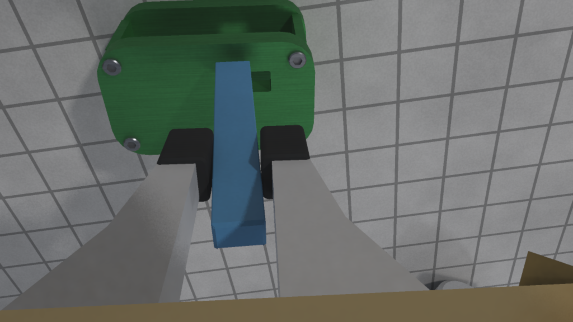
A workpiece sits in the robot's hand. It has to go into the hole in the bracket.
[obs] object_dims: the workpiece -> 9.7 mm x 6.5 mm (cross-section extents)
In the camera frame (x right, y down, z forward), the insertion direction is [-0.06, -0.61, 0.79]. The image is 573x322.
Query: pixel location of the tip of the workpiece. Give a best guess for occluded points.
[233, 70]

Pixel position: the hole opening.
[254, 81]

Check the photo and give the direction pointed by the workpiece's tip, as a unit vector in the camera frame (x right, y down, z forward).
[-0.10, -0.61, 0.79]

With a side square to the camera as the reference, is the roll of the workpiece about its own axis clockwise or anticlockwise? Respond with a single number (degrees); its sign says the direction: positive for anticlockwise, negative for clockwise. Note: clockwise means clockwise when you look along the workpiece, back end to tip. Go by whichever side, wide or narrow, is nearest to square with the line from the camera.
+2

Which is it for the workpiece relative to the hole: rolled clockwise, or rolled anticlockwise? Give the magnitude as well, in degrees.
clockwise, 1 deg

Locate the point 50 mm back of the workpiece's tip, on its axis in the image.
[237, 182]

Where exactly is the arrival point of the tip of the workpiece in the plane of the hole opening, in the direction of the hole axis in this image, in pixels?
[233, 63]

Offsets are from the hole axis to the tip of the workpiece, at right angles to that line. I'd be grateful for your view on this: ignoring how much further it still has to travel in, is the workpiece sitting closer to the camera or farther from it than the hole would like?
closer

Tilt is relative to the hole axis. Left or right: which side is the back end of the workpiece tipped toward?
Right

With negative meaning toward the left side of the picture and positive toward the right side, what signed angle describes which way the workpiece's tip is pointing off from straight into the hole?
-3°

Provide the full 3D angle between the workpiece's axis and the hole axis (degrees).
3 deg
